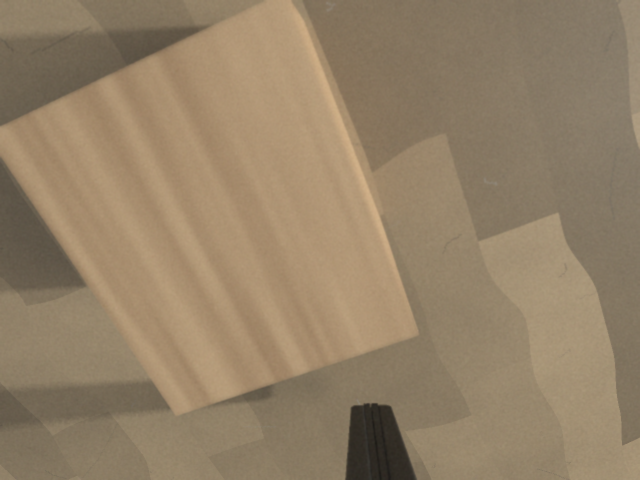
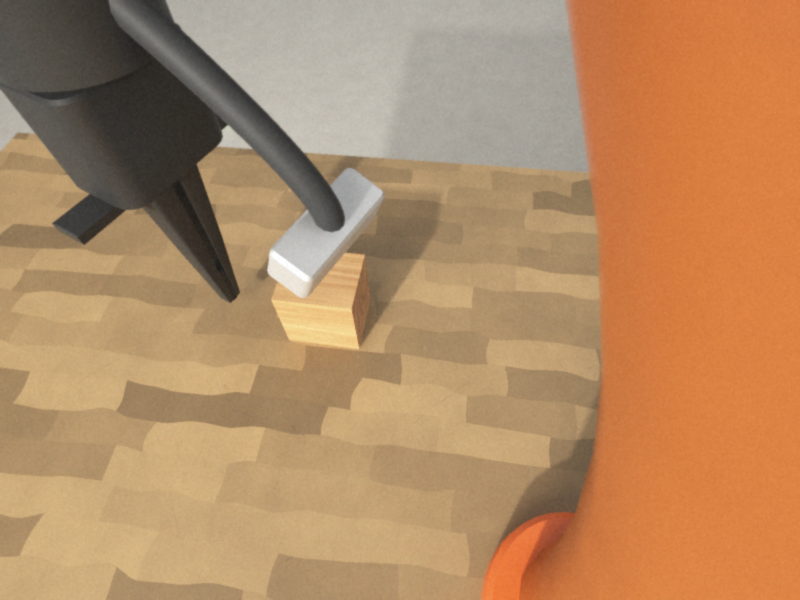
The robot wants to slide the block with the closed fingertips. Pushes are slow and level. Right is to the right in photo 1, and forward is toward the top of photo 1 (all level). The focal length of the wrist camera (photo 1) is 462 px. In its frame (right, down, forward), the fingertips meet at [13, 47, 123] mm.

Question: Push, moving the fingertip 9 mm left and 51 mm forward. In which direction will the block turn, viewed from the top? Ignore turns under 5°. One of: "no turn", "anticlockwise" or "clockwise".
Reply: anticlockwise

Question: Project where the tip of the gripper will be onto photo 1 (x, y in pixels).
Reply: [337, 236]
